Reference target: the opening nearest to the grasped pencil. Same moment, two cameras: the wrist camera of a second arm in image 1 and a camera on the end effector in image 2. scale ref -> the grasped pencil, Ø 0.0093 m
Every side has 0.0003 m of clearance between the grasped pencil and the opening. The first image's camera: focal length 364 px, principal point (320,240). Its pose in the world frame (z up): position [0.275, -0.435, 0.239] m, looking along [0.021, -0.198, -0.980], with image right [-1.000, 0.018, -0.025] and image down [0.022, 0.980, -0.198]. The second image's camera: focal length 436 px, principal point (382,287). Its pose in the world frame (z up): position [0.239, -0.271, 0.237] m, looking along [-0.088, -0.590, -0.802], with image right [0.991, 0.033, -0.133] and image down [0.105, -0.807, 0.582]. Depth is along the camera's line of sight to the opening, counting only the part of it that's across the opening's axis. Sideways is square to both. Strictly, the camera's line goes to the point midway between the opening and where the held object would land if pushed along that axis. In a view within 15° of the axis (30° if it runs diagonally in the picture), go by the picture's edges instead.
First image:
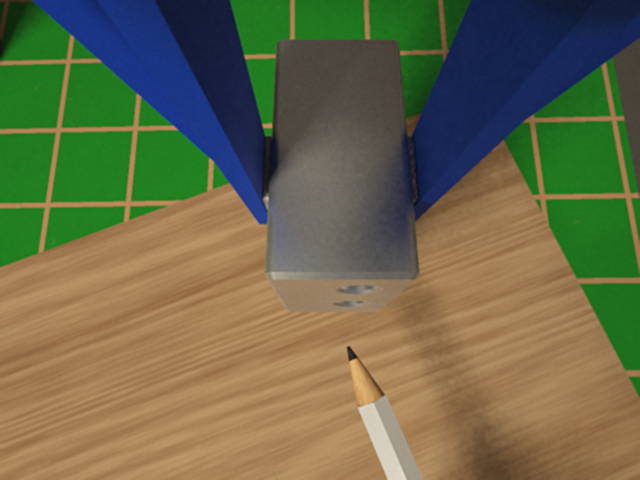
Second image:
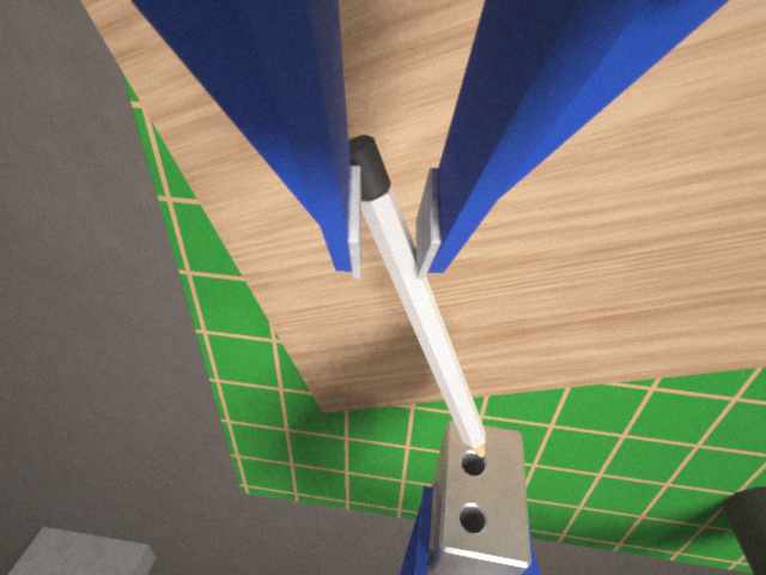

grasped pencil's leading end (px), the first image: (347,346)
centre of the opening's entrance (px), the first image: (351,304)
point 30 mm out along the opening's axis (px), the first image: (354,414)
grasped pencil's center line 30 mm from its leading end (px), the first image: (395,456)
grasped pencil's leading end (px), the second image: (483,459)
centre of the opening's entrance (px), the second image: (473,463)
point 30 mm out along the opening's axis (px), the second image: (487,427)
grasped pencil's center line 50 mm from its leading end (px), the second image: (449,376)
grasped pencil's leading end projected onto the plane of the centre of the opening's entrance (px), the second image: (477,472)
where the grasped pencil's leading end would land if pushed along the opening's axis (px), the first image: (346,302)

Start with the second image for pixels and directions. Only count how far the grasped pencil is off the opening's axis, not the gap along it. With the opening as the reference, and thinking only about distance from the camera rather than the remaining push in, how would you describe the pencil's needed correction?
Further from the camera

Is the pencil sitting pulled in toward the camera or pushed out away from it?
Pulled in toward the camera, 2.9 mm.

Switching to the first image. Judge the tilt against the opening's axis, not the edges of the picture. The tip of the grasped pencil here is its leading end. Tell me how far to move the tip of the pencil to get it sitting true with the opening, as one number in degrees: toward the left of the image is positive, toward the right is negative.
-23°

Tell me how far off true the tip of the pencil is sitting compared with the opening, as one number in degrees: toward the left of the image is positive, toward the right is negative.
23°

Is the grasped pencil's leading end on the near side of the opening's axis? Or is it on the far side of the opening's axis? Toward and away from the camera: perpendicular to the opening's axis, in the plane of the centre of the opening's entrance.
near side

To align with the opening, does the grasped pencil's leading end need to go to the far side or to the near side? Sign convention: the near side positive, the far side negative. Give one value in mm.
-3.8
